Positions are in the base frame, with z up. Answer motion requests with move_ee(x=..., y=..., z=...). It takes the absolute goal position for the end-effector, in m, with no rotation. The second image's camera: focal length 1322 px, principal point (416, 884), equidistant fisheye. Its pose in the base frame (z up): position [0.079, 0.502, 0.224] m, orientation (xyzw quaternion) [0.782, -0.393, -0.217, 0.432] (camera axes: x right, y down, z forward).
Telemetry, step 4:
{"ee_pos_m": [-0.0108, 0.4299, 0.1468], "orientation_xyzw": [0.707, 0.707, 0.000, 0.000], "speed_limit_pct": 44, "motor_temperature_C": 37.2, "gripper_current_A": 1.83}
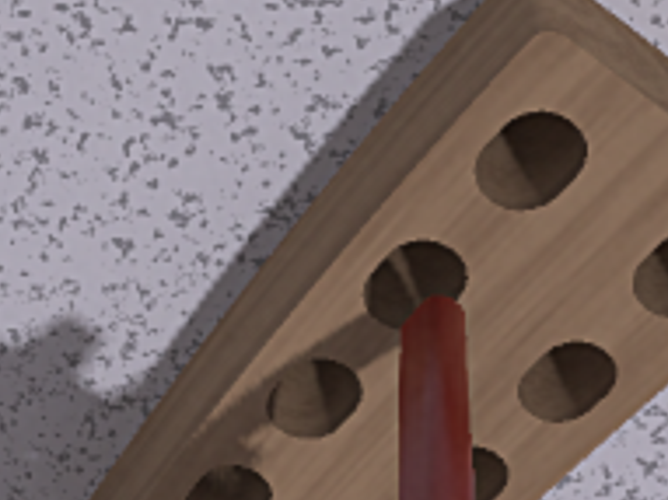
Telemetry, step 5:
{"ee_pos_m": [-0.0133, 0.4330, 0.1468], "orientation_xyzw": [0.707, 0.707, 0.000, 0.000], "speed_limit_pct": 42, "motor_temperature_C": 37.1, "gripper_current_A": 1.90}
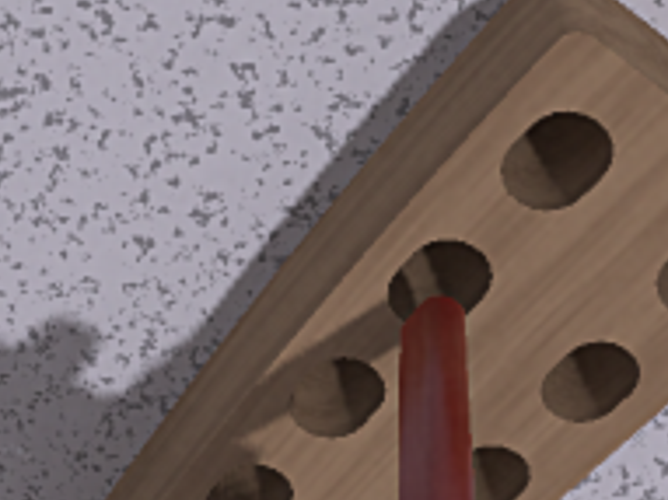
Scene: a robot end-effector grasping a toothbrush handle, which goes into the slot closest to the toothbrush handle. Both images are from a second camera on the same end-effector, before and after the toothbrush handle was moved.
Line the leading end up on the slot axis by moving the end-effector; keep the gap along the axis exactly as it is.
move_ee(x=-0.0104, y=0.4336, z=0.1468)
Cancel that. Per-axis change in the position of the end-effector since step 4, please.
[-0.0025, 0.0031, 0.0000]
